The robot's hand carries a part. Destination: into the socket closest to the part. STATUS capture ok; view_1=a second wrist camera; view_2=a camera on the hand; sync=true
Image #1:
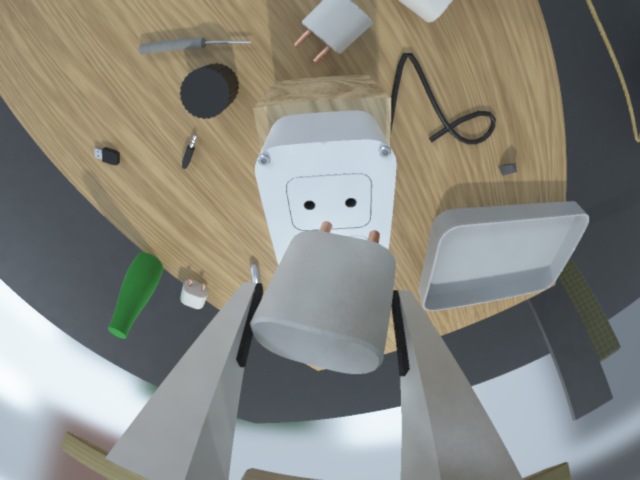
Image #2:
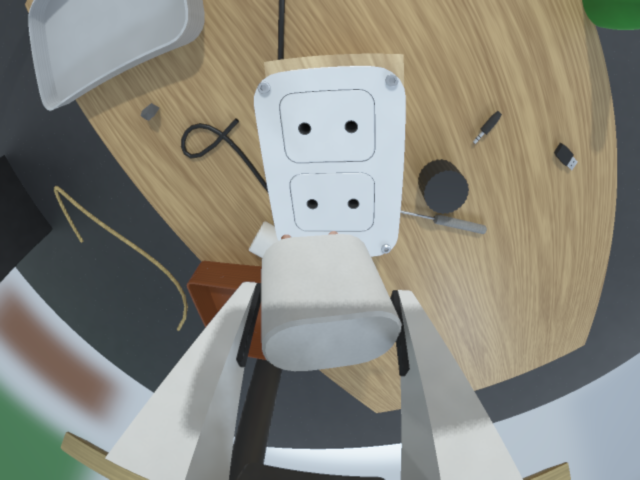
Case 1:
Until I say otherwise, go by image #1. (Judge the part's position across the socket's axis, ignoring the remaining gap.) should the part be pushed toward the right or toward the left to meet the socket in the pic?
toward the left
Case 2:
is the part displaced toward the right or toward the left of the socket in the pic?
toward the right
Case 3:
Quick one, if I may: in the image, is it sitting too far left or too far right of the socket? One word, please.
right
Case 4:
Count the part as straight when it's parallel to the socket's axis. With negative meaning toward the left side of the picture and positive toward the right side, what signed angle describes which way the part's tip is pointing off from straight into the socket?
+15°
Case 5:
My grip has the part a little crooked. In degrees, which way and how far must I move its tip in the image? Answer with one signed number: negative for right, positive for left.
15°
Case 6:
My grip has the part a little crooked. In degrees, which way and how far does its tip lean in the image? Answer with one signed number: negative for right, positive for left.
-15°
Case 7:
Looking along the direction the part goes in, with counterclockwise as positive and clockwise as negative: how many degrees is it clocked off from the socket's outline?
-6°
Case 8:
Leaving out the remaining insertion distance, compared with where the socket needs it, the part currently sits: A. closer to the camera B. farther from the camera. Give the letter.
A
